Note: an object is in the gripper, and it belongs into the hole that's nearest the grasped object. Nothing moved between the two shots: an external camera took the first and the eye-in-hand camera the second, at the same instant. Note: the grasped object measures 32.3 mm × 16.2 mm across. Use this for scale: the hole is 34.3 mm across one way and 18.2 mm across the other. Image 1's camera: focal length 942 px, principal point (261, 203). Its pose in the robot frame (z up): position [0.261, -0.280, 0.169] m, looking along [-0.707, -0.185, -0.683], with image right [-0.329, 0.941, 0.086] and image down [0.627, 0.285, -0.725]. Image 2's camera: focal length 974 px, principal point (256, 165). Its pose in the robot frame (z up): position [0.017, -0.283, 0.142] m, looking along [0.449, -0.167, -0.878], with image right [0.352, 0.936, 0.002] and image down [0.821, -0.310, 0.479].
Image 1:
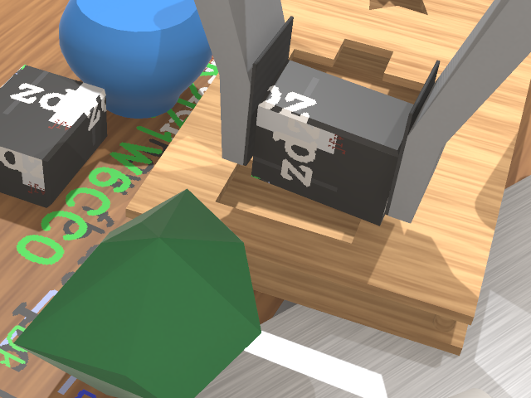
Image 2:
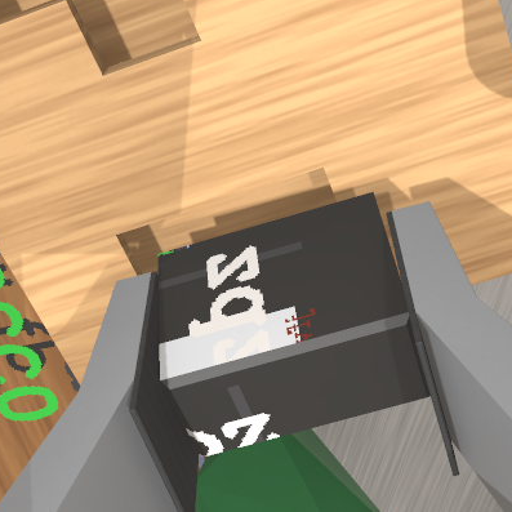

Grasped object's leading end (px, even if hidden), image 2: (278, 258)
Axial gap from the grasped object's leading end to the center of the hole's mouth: 8.0 mm
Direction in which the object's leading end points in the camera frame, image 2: [-0.09, -0.59, 0.81]
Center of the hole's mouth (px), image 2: (238, 248)
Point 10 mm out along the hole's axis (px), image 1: (298, 167)
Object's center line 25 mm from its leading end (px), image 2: (300, 387)
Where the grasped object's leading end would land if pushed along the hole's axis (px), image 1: (322, 203)
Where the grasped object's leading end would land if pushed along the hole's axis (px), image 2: (277, 229)
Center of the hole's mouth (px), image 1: (294, 198)
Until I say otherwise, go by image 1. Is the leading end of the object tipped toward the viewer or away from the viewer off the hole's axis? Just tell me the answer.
Away
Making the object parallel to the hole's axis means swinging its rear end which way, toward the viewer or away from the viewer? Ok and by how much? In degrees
Away, 9°
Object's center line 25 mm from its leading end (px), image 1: (341, 106)
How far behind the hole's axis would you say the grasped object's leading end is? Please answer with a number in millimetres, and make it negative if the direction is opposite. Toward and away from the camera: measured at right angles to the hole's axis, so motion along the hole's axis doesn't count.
-0.2
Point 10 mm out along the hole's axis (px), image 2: (238, 285)
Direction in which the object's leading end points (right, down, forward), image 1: [-0.07, 0.61, 0.79]
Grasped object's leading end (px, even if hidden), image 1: (326, 179)
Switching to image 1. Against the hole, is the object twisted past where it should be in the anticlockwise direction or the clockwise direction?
clockwise
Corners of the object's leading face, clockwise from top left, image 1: (279, 137), (396, 181), (376, 224), (256, 177)
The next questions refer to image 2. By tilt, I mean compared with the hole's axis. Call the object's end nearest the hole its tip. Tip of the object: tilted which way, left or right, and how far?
5° to the left
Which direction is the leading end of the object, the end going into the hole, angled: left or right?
left
